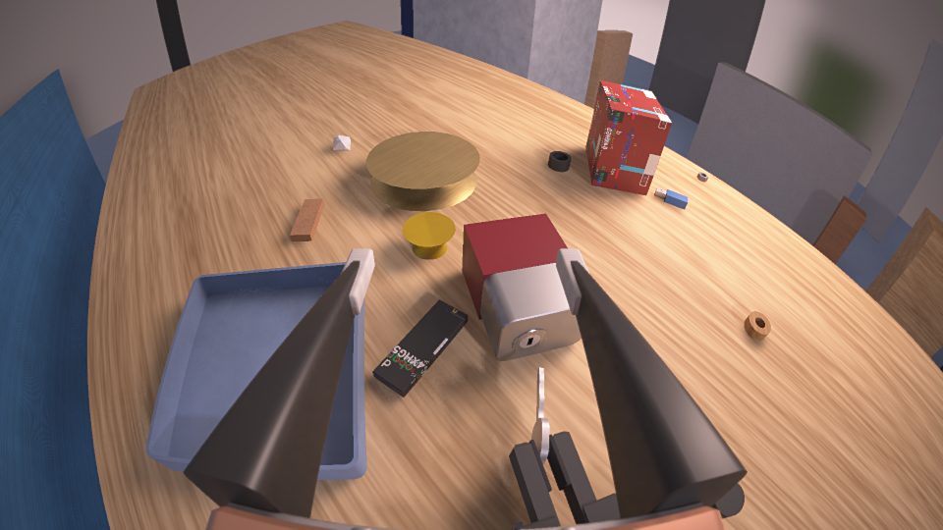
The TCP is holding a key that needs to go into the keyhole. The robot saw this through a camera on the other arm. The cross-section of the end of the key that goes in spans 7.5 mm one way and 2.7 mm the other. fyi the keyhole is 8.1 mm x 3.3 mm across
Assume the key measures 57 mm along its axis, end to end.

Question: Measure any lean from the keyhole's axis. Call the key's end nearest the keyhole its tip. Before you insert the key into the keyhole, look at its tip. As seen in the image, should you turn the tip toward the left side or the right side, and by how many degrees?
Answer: The left side, 20 degrees
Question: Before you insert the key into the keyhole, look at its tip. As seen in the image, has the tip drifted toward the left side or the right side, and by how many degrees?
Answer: The right side, 20 degrees
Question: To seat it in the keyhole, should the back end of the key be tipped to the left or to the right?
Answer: right
